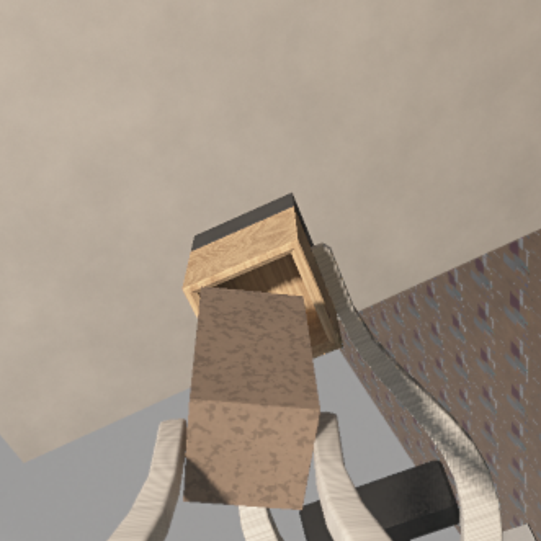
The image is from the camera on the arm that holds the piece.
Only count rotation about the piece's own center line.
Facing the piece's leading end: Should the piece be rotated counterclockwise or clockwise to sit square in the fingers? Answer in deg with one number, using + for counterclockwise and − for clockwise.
-10
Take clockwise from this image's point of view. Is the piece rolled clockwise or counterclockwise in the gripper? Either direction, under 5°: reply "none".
clockwise
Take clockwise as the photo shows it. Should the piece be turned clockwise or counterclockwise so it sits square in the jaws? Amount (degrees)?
10° counterclockwise
